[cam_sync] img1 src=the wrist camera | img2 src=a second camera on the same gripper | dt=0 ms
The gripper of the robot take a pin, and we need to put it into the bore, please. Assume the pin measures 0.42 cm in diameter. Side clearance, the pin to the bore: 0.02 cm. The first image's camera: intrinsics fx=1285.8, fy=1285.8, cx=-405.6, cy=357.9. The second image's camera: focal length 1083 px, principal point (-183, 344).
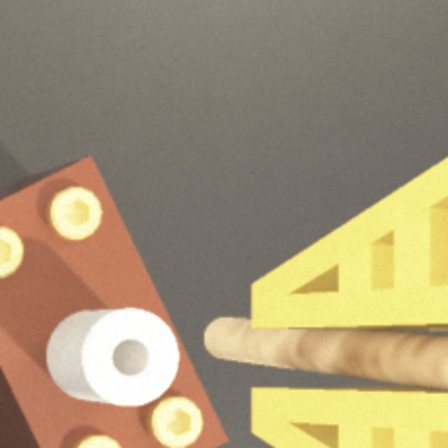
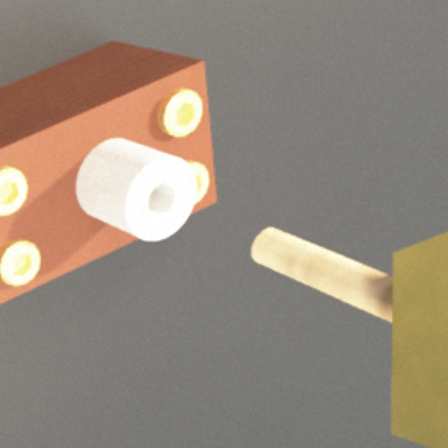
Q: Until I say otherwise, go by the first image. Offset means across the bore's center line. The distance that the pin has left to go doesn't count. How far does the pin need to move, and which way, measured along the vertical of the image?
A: 2.4 mm toward the bottom
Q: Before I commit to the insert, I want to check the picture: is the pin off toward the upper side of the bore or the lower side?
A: It's off toward the upper side in the picture.
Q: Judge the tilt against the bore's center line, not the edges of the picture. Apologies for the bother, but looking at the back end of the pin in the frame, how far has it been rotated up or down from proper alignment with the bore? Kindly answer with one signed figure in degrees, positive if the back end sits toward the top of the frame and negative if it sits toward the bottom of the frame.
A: -2.9°
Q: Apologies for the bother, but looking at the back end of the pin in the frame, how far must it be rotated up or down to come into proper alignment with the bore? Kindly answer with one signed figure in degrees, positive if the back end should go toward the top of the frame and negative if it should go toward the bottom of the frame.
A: +2.9°
